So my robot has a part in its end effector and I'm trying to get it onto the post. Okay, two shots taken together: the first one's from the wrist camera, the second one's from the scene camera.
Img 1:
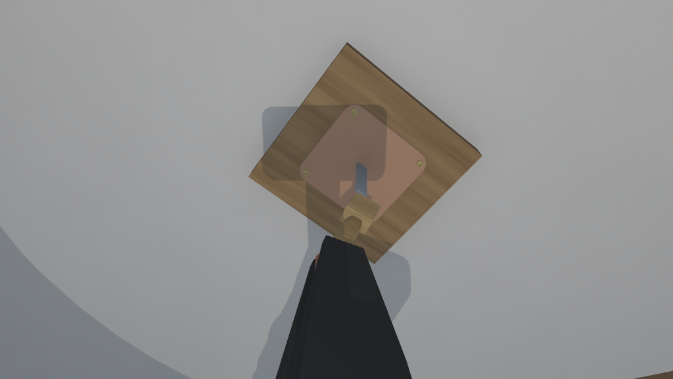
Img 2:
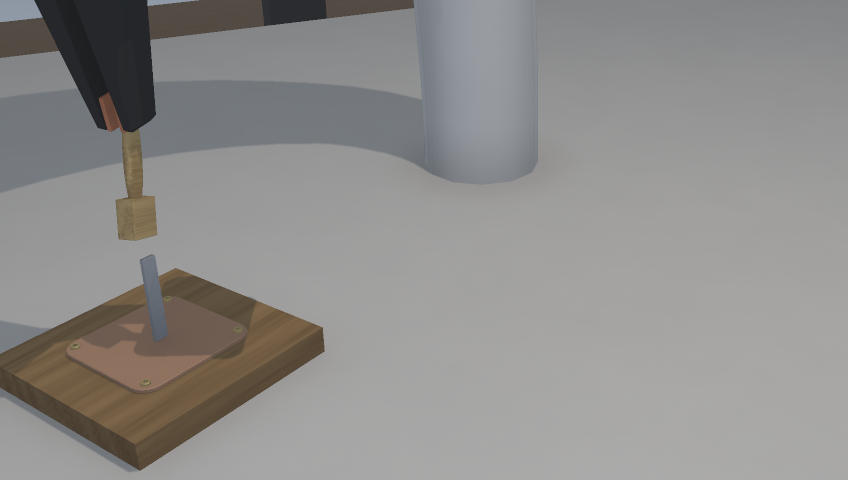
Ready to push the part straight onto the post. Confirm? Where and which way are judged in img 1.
Not yet. Swing the part's rear end 15° right, pivoting on its leading end. Turn it 14° clockwise, as seen from its rear end. Move the part 2.0 mm left and 1.8 mm closer to the camera. Then guide it straight on.

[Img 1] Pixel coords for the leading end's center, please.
(364, 205)

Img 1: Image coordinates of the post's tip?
(361, 193)

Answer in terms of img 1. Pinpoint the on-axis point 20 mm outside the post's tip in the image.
(360, 210)

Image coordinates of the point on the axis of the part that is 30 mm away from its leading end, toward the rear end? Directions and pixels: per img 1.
(347, 232)

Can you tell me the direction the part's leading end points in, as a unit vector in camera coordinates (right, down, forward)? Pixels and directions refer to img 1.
[0.32, -0.38, 0.87]

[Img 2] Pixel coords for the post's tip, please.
(147, 256)

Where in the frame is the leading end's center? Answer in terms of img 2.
(138, 237)

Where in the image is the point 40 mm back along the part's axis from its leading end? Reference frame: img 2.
(131, 144)

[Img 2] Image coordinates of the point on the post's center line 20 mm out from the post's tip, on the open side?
(140, 215)

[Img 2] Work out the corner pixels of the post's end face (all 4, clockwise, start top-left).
(140, 259), (151, 254), (153, 254), (142, 259)

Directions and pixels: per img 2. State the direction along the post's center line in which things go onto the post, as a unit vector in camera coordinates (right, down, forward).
[0.03, 0.90, 0.44]

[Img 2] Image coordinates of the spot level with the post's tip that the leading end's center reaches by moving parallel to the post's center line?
(141, 259)

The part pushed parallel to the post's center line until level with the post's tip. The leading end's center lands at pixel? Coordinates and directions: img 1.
(364, 196)

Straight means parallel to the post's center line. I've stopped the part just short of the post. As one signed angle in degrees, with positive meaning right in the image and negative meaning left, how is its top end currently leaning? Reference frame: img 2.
5°

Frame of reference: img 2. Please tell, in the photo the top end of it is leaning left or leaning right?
right

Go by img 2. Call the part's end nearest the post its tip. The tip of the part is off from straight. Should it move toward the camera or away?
away

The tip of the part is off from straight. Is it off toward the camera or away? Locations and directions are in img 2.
toward
